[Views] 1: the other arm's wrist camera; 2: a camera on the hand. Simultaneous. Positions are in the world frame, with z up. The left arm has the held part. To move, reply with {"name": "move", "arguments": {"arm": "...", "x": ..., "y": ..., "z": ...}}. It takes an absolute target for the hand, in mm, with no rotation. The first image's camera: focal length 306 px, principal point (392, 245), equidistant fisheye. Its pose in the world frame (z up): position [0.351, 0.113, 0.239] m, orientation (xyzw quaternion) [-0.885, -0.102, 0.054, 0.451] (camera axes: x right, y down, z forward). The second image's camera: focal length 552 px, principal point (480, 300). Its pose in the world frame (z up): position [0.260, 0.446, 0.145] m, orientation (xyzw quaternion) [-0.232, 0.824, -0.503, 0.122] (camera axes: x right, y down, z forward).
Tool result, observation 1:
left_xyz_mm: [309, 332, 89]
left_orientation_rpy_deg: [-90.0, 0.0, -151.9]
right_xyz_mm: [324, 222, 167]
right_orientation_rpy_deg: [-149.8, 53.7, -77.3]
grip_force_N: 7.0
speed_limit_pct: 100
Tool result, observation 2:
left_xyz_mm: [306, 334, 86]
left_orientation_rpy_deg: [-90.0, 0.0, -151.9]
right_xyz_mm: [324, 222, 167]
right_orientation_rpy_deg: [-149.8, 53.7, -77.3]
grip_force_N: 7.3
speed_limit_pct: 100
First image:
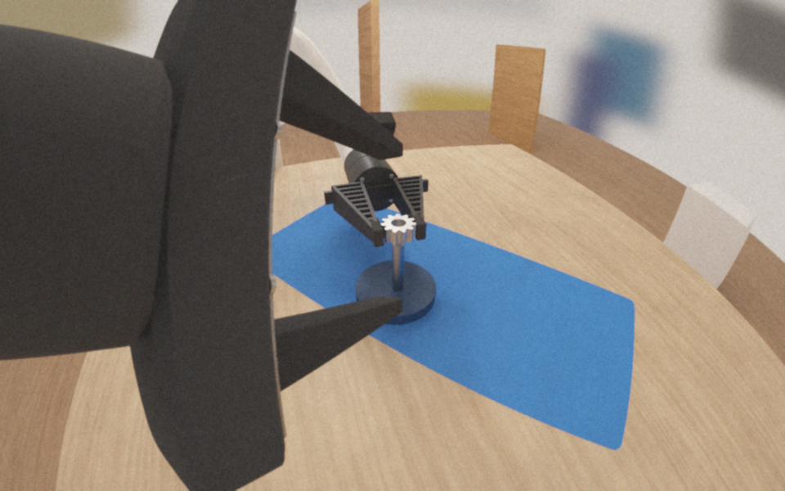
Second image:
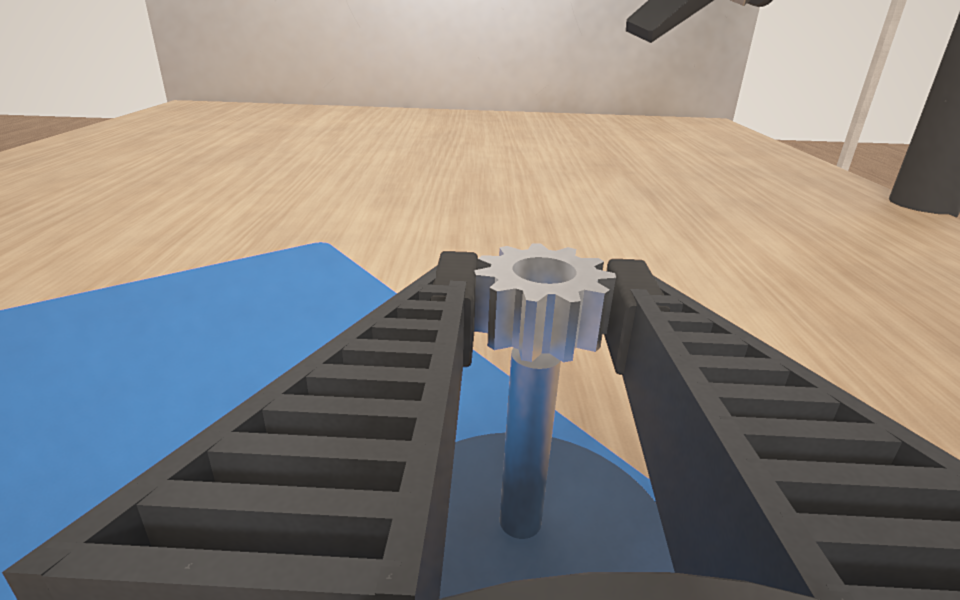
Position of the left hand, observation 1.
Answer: [309, 332, 89]
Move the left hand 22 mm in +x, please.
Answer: {"name": "move", "arguments": {"arm": "left", "x": 328, "y": 334, "z": 86}}
